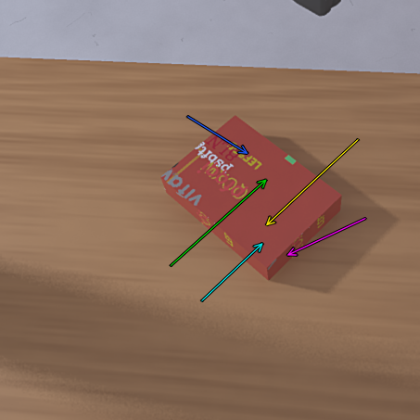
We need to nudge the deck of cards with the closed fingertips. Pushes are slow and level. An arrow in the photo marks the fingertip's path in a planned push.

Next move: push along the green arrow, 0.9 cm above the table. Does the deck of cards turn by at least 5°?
No.
